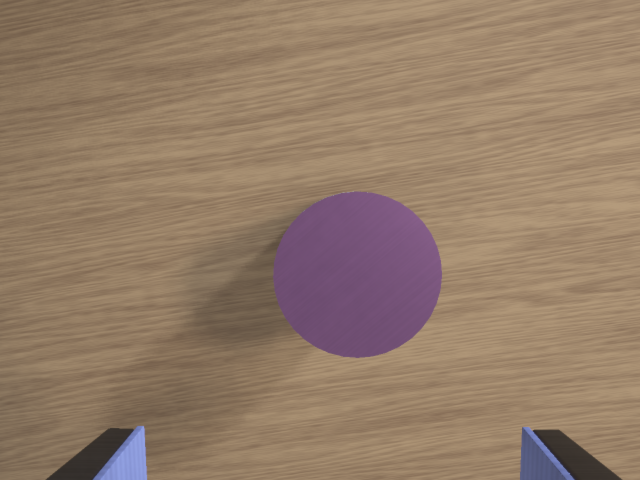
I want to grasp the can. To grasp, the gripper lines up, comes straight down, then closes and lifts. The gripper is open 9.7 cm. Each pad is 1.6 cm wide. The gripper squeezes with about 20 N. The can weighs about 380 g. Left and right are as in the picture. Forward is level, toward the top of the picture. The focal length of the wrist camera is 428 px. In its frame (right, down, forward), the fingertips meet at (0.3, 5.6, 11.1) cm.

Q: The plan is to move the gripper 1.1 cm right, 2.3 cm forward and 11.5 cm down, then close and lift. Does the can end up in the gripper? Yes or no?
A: Yes

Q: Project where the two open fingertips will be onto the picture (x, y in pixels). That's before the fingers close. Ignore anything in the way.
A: (258, 281) and (445, 280)

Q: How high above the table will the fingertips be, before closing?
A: 7.6 cm

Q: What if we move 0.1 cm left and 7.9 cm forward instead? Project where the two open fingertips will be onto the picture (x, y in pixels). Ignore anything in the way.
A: (131, 150) and (533, 145)

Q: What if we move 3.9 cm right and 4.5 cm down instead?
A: (303, 382) and (573, 382)
